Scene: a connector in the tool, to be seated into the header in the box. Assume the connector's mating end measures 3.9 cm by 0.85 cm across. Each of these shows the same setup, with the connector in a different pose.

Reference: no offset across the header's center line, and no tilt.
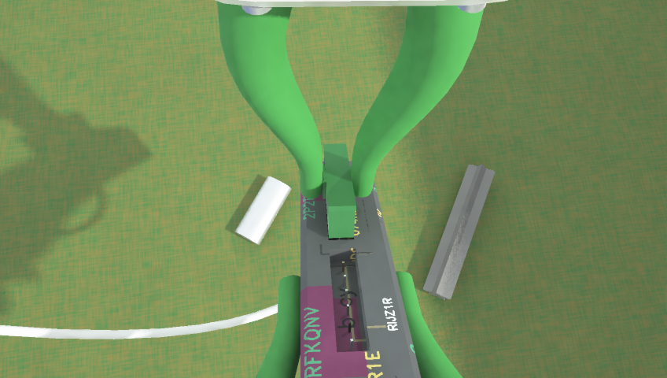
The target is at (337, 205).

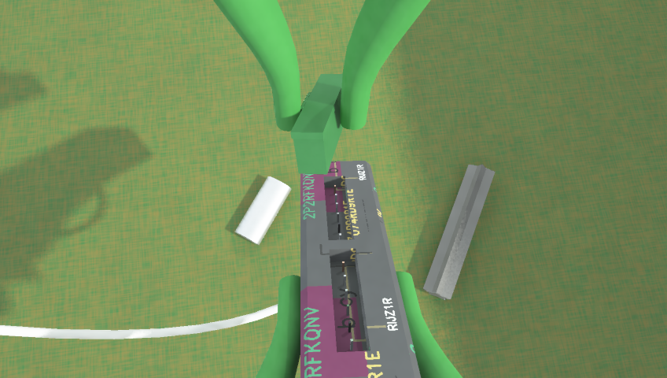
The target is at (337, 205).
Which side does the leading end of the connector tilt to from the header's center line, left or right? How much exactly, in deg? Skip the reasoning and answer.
Right, 5 degrees

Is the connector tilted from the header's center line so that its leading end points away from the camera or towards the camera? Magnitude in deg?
Away, 1 degree

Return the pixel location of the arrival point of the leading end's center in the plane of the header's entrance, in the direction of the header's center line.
(326, 215)

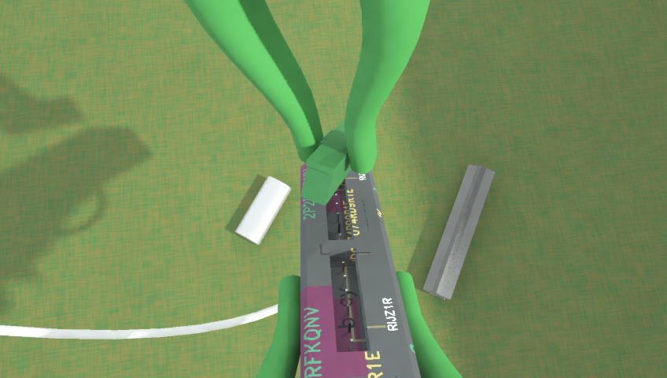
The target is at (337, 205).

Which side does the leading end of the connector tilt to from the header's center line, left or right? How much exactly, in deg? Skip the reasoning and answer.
Left, 11 degrees

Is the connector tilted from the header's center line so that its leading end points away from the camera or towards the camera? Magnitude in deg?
Towards, 3 degrees

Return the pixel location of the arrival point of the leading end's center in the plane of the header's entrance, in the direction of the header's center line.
(332, 208)

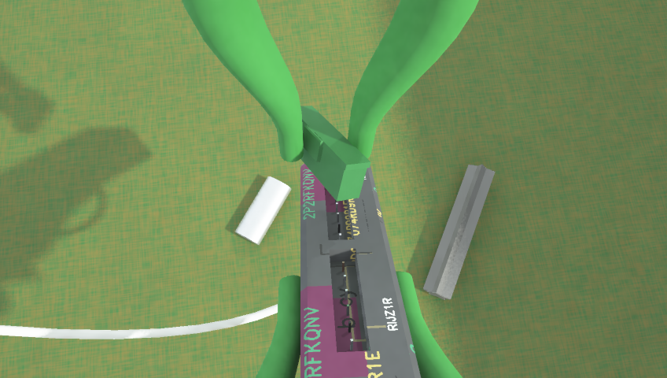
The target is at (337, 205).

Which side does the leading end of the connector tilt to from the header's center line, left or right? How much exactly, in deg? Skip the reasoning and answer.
Left, 11 degrees

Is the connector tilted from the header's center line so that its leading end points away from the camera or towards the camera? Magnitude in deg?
Towards, 2 degrees

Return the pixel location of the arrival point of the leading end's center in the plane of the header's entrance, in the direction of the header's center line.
(320, 207)

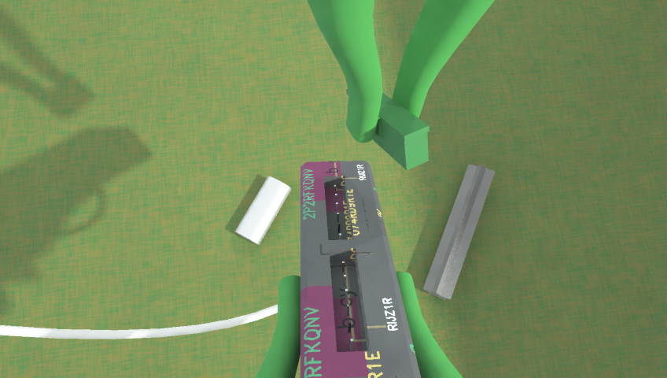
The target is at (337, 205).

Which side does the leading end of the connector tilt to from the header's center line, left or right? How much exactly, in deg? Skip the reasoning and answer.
Right, 10 degrees

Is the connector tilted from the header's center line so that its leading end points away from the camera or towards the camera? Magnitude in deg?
Away, 5 degrees

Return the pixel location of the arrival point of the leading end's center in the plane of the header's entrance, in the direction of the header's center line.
(383, 191)

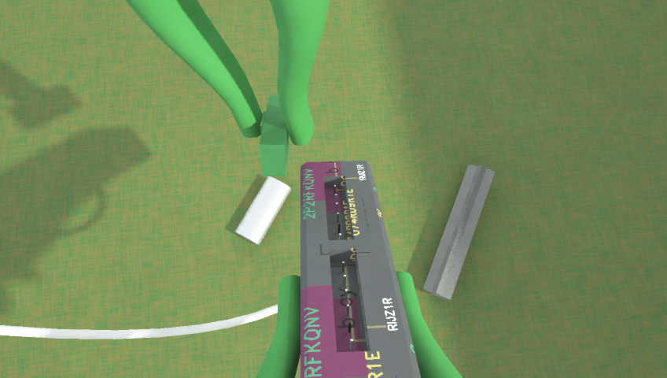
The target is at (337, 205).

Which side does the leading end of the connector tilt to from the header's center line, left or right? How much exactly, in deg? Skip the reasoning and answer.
Left, 1 degree

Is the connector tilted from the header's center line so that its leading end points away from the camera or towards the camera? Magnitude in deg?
Away, 1 degree

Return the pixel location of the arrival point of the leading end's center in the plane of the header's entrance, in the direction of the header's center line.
(279, 169)
